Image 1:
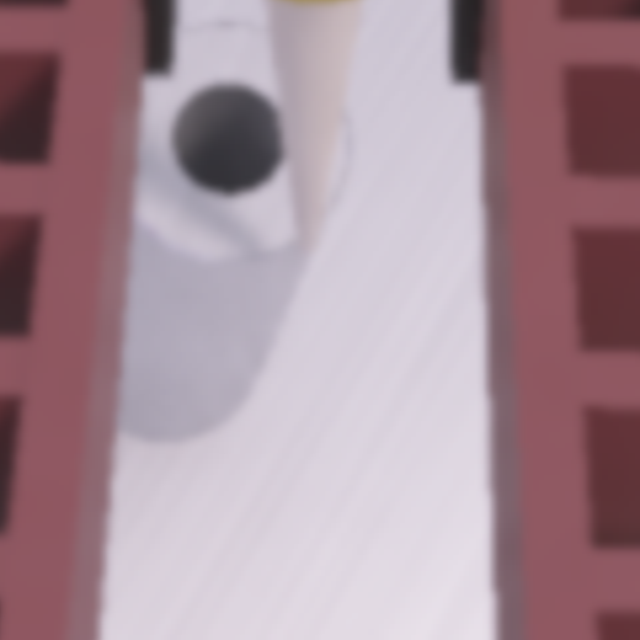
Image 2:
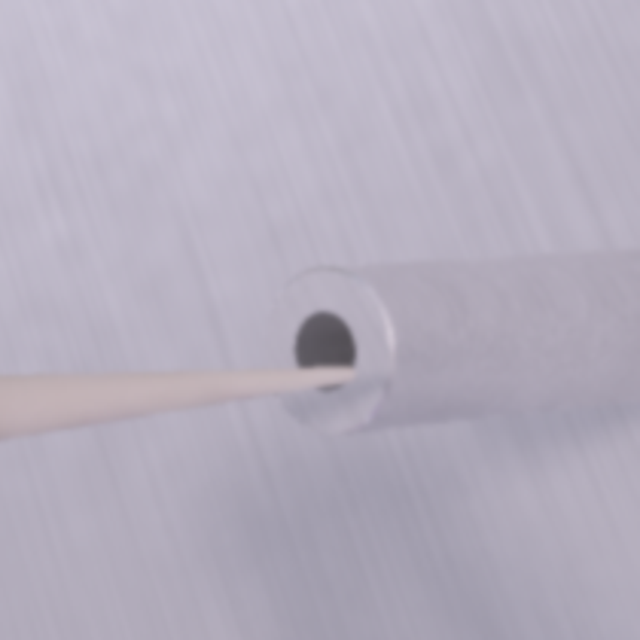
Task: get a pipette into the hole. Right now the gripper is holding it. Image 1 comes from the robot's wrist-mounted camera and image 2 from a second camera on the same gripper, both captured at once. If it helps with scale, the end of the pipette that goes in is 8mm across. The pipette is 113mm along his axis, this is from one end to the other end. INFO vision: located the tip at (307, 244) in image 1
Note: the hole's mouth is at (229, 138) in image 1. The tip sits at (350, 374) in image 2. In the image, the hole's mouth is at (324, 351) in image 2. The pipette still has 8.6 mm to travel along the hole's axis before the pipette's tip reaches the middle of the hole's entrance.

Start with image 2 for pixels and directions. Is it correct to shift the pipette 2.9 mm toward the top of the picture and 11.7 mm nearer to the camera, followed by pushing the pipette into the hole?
No. That move goes the wrong way. Tilt the pipette's back end 10 degrees nearer to the camera, pivoting on its tip. Shift the pipette 2.9 mm toward the top of the picture and 11.7 mm further from the camera. Then slide it straight in.
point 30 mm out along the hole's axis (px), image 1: (270, 10)
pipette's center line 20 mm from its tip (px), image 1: (310, 130)
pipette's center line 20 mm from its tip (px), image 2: (189, 389)
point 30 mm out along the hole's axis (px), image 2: (122, 368)
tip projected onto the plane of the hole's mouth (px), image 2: (407, 369)
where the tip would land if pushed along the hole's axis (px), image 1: (294, 274)
